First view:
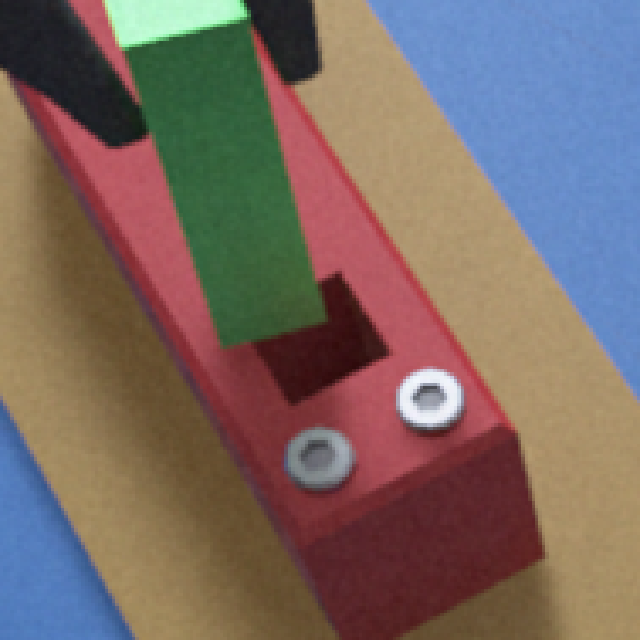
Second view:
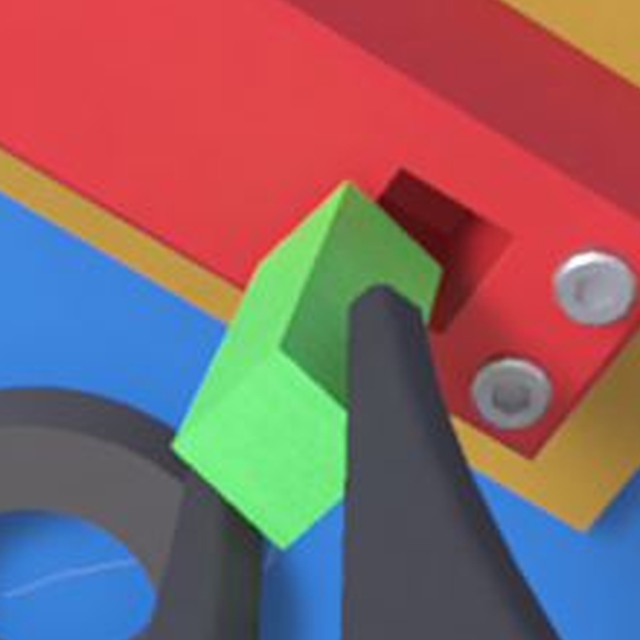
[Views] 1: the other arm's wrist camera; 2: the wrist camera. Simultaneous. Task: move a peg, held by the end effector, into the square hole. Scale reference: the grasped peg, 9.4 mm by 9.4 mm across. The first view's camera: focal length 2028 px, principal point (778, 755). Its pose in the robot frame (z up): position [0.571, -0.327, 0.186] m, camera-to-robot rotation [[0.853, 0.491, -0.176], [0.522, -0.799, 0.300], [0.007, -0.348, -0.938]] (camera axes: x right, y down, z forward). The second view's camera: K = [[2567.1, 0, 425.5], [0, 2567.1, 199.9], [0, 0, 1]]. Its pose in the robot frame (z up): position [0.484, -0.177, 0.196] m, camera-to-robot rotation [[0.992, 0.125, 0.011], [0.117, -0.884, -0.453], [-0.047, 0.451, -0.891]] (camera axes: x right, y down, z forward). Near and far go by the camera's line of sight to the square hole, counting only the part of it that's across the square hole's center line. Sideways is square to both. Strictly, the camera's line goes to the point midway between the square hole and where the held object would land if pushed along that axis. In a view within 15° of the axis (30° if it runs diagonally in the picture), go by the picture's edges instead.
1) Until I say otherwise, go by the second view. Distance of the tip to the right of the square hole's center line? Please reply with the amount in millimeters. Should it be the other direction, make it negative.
-5.0
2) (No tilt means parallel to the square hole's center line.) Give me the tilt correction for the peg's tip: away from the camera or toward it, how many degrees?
Toward the camera, 8.1°
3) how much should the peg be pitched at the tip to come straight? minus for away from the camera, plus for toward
+8.1°
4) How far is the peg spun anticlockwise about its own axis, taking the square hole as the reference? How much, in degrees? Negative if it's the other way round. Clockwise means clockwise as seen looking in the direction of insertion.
-10.7
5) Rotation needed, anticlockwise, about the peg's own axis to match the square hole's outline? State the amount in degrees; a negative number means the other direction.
+10.7
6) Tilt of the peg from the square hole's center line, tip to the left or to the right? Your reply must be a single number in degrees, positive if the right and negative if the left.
+4.1
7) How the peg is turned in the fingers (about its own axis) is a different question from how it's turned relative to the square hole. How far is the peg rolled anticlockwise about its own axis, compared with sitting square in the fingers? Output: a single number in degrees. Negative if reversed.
+1.4
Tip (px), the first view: (260, 296)
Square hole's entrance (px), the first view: (315, 337)
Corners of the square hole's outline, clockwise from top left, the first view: (239, 321), (339, 271), (392, 353), (290, 406)
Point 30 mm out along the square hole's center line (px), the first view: (232, 120)
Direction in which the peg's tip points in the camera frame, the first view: [-0.02, 0.49, 0.87]
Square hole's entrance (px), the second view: (421, 253)
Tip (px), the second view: (350, 266)
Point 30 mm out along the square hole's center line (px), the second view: (398, 478)
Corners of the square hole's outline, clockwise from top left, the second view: (401, 168), (516, 238), (440, 336), (327, 269)
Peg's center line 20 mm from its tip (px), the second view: (310, 370)
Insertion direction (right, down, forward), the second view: [0.05, -0.45, 0.89]
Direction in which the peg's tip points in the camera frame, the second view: [0.10, -0.31, 0.94]
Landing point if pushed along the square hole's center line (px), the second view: (353, 248)
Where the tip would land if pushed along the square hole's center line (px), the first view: (268, 314)
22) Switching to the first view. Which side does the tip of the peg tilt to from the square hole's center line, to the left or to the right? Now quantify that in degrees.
4.2° left
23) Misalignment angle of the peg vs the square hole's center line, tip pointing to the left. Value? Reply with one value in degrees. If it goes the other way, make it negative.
+4.2
